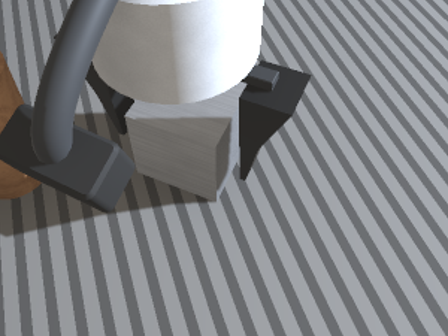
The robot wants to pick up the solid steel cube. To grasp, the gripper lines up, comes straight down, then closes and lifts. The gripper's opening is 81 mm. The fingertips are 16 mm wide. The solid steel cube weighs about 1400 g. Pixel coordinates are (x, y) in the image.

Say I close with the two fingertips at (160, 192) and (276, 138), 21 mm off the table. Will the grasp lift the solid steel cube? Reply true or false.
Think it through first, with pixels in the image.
Way in: clear.
The fingers overlap it by 36 mm from their tips.
They meet a corner or a slope.
That's too steep for friction to hold.
Answer: false
